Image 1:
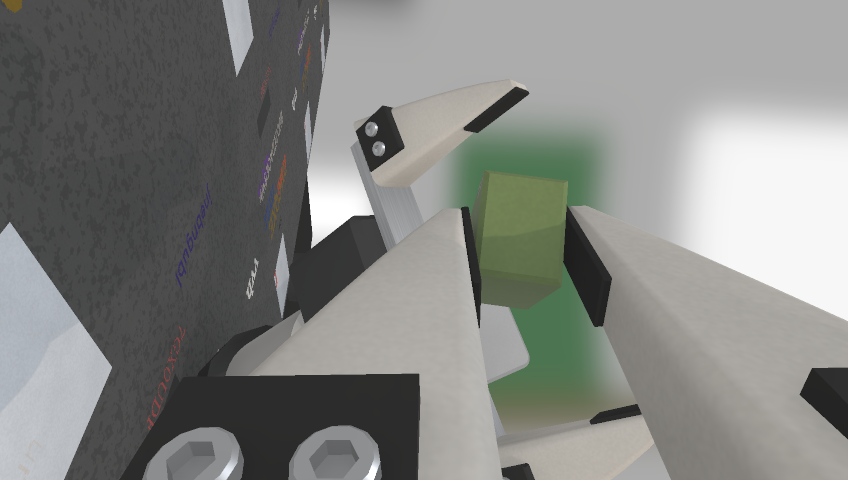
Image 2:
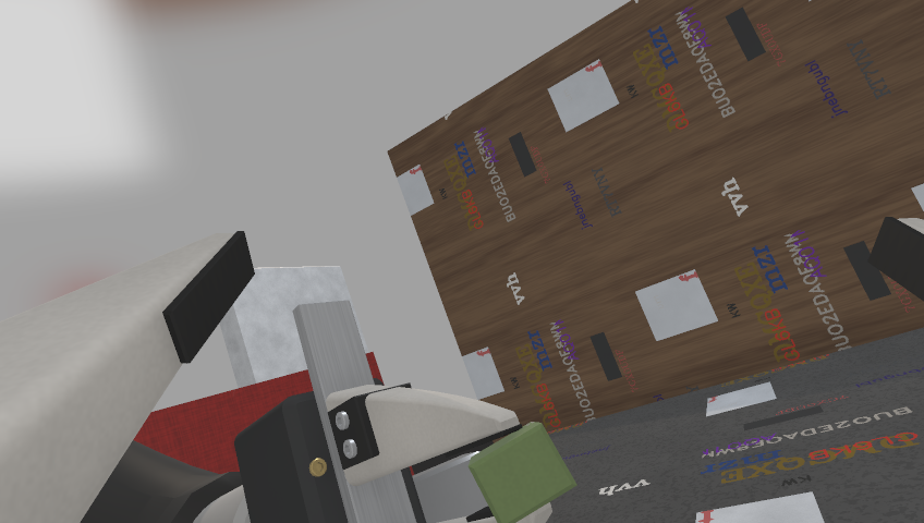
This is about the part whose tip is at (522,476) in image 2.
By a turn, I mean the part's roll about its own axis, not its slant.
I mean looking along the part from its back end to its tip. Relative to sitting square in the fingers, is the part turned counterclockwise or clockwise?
clockwise
